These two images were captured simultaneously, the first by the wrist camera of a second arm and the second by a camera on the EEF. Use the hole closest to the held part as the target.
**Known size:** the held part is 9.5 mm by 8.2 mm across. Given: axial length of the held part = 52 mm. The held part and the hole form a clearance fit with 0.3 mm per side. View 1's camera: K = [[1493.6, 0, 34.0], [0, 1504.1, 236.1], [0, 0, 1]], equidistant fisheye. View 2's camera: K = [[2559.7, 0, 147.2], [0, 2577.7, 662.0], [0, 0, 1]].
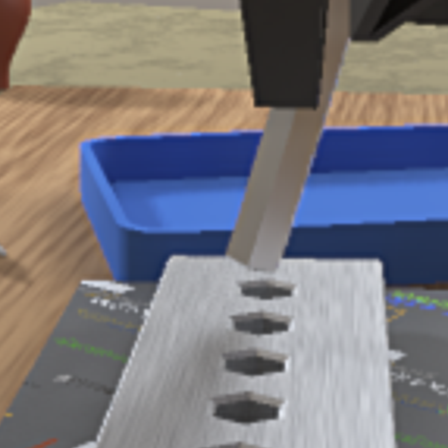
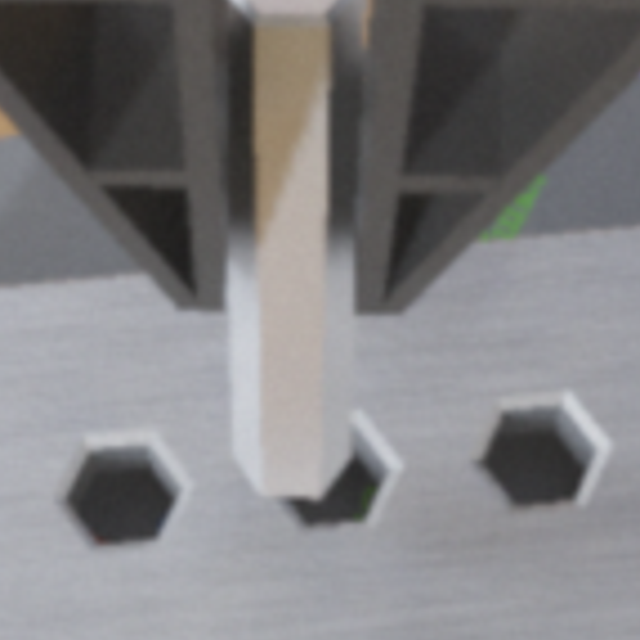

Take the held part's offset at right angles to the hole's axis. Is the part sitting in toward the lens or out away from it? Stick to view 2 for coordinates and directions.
in

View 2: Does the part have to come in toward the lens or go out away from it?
out

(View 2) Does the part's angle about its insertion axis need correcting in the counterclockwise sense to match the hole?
Yes.

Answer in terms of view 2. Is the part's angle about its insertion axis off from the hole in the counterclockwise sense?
No.

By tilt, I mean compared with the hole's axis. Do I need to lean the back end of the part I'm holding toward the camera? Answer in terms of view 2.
Yes.

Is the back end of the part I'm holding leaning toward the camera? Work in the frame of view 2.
No.

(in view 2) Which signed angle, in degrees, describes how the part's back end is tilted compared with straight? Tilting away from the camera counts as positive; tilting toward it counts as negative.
+16°

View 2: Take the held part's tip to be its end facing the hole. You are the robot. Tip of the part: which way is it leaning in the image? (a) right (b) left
a

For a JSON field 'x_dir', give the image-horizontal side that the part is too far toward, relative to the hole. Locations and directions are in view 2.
left

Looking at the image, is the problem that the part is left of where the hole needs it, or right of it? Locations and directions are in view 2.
It's left of it.

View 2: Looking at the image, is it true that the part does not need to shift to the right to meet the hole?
No
